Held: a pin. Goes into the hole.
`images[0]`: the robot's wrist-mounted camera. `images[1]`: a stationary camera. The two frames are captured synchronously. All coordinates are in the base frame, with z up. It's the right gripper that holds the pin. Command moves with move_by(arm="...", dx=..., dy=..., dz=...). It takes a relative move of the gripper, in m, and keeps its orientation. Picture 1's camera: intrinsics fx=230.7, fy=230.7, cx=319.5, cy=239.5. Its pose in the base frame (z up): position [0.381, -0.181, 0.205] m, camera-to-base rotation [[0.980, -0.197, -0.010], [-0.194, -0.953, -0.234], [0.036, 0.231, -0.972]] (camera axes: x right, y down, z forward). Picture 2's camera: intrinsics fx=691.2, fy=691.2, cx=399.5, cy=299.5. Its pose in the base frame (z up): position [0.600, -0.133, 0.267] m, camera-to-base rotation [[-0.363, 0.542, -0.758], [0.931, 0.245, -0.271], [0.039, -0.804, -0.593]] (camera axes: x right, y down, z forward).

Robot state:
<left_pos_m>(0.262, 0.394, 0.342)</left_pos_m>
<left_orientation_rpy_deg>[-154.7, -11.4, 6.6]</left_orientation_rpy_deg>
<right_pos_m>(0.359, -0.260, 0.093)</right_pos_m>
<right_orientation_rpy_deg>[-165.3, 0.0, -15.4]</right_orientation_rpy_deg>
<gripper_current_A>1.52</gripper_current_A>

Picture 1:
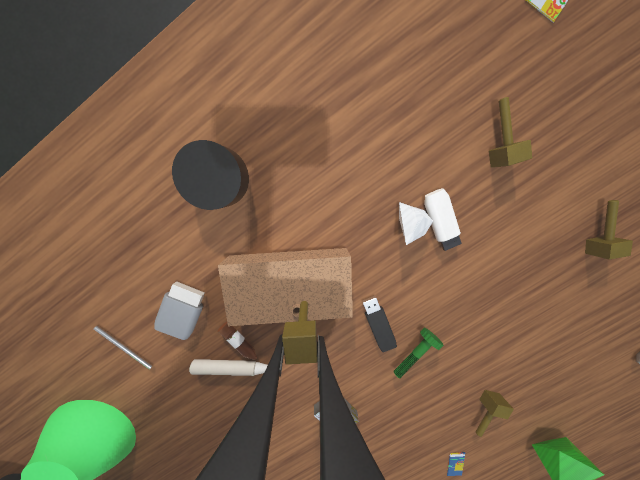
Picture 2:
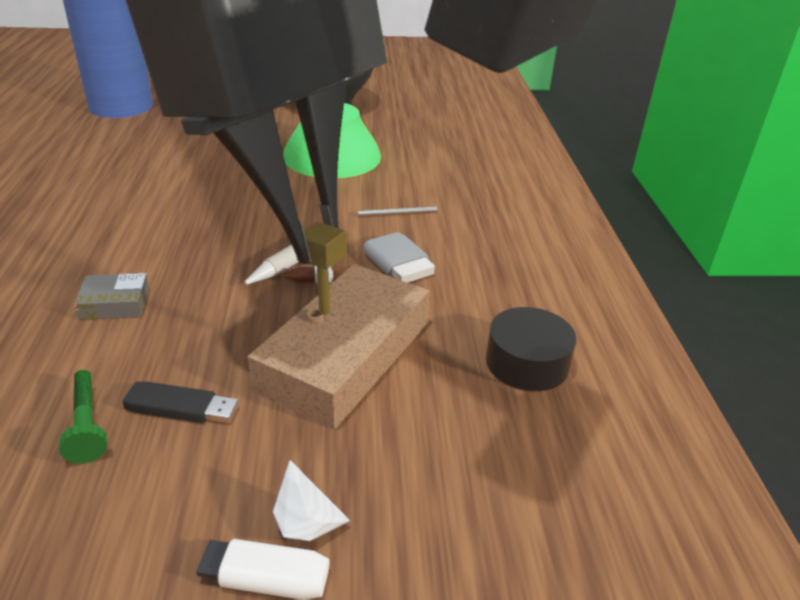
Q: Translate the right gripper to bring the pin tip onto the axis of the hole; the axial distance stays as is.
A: move_by(arm="right", dx=-0.008, dy=-0.009, dz=0.000)
